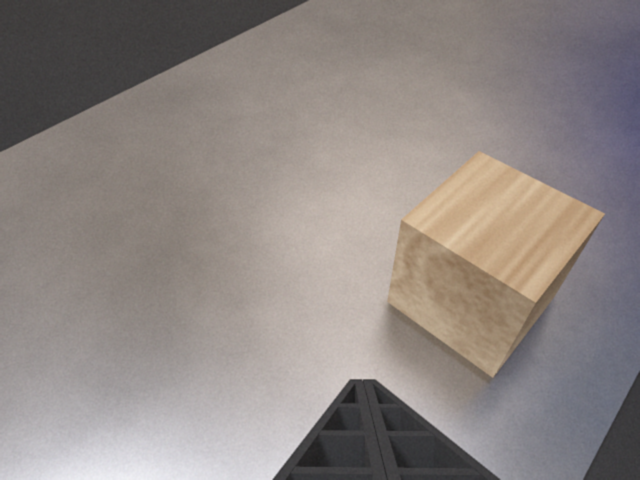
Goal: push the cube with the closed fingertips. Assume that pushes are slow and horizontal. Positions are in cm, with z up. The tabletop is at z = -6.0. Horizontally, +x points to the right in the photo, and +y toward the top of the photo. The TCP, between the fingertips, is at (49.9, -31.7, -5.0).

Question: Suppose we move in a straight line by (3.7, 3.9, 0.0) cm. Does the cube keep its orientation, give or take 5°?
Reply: Yes

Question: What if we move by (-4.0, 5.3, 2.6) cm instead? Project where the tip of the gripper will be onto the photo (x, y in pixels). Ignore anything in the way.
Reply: (222, 193)

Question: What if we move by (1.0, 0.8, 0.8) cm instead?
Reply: (400, 364)
